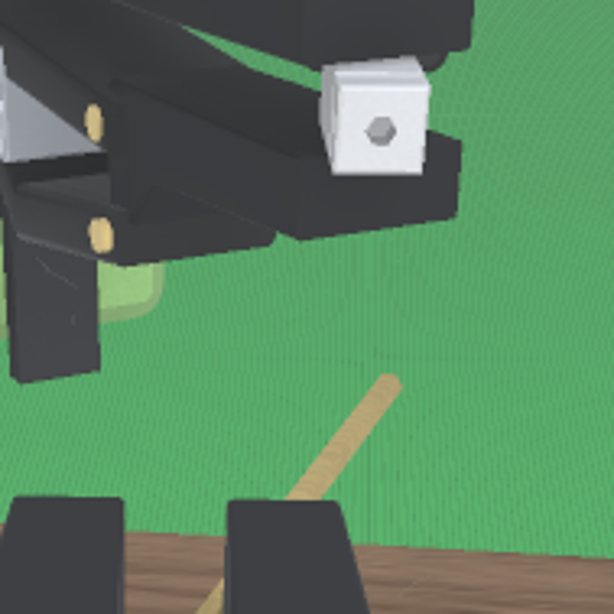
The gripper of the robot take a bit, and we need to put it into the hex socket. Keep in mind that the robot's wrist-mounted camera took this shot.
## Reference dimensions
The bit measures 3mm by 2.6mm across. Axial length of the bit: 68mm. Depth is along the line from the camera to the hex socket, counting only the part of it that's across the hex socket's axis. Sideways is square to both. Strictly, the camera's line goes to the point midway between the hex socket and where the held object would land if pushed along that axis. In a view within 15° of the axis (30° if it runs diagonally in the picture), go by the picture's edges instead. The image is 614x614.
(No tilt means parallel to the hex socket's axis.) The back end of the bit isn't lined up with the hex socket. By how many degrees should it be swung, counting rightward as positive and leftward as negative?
+21°

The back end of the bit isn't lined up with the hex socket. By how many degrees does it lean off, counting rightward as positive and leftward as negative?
-21°

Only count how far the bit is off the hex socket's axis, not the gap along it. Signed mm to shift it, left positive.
-6.8 mm

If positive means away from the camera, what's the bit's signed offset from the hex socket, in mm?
+22.0 mm
